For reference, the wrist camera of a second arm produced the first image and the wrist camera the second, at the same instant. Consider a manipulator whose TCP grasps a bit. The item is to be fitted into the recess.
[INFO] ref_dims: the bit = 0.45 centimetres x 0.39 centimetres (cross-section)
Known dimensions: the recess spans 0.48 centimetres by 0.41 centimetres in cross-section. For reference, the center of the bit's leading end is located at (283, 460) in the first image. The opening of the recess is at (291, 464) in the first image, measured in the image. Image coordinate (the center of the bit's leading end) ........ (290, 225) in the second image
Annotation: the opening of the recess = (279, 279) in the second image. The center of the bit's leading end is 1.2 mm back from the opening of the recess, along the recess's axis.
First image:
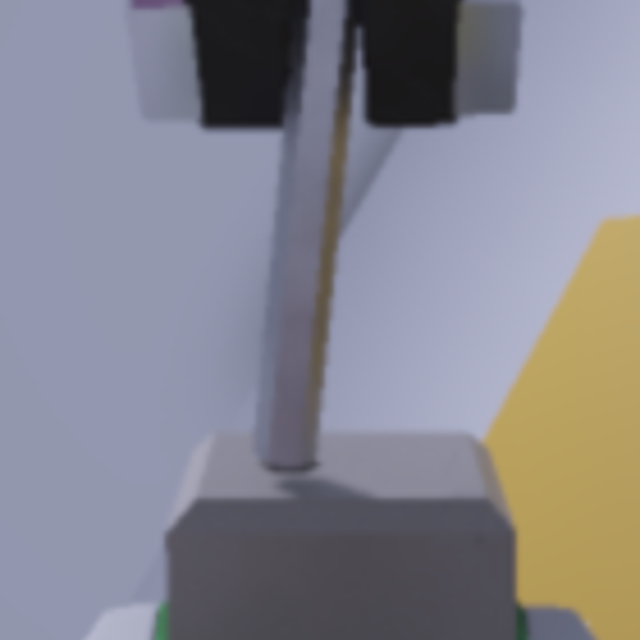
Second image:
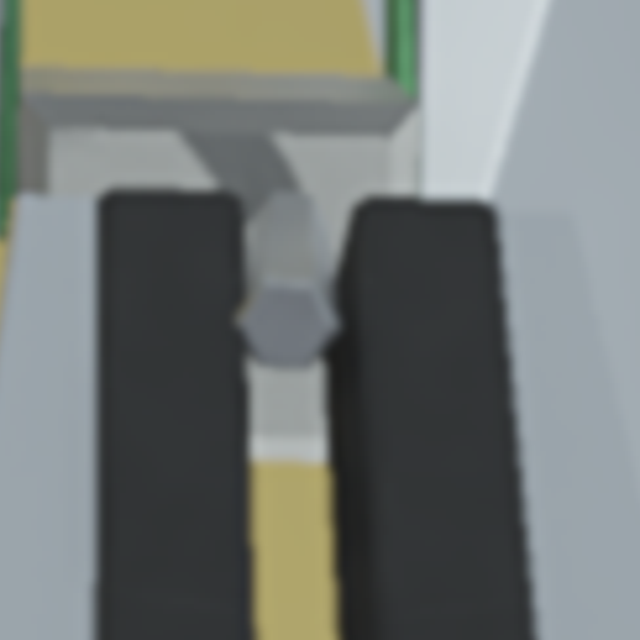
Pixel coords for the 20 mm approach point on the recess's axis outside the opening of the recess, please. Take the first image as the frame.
(290, 191)

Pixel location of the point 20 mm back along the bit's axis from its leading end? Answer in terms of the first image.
(311, 181)

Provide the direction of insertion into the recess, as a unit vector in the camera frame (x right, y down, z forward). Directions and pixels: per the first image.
[0.00, 0.99, 0.10]

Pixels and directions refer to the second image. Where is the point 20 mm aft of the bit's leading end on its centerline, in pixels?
(288, 270)

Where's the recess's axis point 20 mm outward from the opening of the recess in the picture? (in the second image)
(313, 353)

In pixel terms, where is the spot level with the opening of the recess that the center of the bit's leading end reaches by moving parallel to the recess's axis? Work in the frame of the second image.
(288, 221)

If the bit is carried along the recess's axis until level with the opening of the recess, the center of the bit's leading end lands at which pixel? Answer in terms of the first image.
(283, 477)

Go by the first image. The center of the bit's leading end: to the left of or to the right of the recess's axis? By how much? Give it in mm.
0.5 mm left

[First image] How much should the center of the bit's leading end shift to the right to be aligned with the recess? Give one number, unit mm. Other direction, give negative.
0.5

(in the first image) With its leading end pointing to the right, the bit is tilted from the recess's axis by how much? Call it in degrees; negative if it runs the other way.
-6

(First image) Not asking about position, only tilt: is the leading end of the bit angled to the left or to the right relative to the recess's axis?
Left

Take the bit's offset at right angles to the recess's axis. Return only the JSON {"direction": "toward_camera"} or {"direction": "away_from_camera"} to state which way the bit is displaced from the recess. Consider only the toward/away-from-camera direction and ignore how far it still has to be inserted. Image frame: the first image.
{"direction": "toward_camera"}

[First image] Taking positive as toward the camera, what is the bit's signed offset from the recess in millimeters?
+3.4 mm

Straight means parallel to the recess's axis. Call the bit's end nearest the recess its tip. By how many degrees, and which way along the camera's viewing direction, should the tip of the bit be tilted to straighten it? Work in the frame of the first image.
3° toward the camera

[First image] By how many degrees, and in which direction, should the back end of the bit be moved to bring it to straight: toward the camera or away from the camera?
3°, away from the camera

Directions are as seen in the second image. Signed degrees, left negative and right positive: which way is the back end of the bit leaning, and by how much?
-6°

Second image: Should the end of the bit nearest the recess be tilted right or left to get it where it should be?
left
